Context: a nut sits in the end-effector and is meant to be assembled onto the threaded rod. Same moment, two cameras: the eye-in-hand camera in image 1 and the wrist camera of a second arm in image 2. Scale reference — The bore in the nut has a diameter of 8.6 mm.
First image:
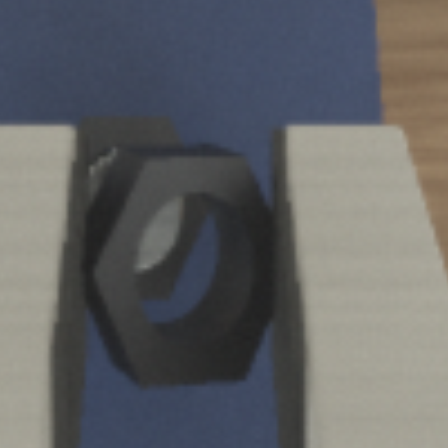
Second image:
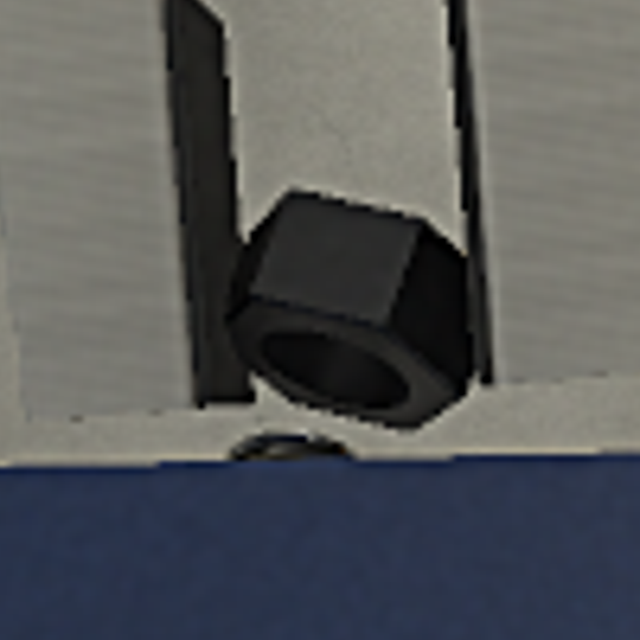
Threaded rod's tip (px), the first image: (130, 209)
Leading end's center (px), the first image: (162, 249)
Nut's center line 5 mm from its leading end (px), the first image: (186, 262)
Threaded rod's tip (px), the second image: (295, 466)
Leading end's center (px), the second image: (334, 369)
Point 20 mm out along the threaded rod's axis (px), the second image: (317, 172)
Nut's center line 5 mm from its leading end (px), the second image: (363, 290)
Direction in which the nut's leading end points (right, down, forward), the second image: [-0.30, 0.89, -0.35]
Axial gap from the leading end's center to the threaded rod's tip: 4.6 mm
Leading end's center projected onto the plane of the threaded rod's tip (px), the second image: (329, 442)
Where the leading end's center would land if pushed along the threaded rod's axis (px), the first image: (159, 246)

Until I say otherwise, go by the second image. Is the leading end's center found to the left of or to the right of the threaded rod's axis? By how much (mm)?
1.7 mm right

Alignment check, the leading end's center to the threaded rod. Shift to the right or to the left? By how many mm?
1.7 mm left

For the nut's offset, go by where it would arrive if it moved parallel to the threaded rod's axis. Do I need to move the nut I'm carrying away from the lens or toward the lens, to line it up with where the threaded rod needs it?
I need to move it away from the lens.

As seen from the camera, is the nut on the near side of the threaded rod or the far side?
near

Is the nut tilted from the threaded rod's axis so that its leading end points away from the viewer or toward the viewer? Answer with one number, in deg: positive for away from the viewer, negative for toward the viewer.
10

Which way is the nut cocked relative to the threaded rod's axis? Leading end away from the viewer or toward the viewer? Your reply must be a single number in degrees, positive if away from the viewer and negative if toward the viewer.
10

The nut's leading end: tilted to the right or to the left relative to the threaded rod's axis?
Left
